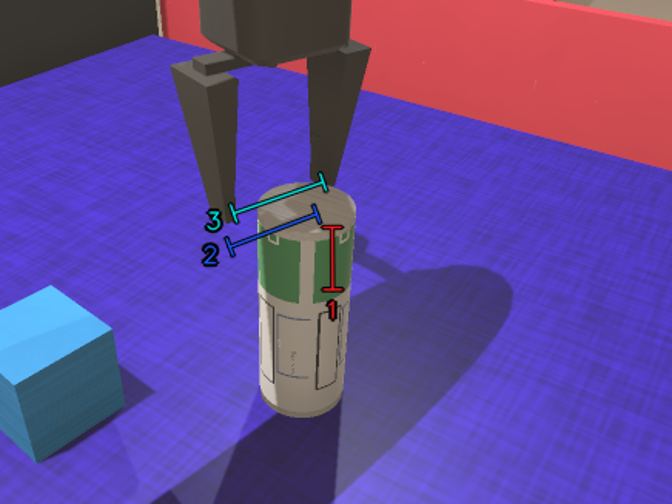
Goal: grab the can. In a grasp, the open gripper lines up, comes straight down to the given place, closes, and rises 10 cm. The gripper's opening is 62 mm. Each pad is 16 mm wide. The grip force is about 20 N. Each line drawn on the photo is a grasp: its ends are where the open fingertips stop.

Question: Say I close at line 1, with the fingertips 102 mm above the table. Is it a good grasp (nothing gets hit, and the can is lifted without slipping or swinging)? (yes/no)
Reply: yes
